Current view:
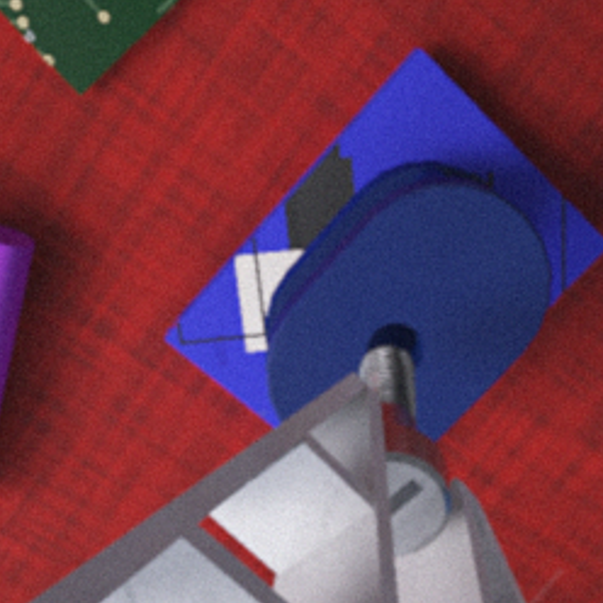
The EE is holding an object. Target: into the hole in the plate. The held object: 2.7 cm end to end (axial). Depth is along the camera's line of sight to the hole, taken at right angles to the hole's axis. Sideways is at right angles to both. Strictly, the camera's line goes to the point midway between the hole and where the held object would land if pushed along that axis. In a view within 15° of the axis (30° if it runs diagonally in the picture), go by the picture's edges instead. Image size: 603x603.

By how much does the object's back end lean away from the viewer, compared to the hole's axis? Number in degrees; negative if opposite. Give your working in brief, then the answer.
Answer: Tip at [387, 368]
10 mm back along its center line: [387, 414]
If it were straight, that would be at [398, 399]
The difference has a component of 10.9 px away from the viewer
At about 9.27 px/mm, that's 10.9 / 9.27 = 1.2 mm
Its back end leans asin(1.2 / 10) = 7° that way, so its tip points toward the viewer
Final answer: 7
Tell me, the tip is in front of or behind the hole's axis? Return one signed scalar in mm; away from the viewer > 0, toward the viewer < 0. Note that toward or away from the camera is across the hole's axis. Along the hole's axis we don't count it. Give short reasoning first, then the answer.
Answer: Tip at [387, 368], hole at [395, 351]
Gap along the axis ≈ 9.0 mm
Pushed straight in, it lands at [378, 344]
Its miss has a component of 11.9 px toward the viewer
Scale that way ≈ 8.13 px/mm
Offset = 11.9 / 8.13 = 1.5 mm
Final answer: -1.5
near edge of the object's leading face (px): [378, 346]
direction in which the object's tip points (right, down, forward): [0.00, -0.54, 0.84]
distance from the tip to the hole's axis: 2.1 mm
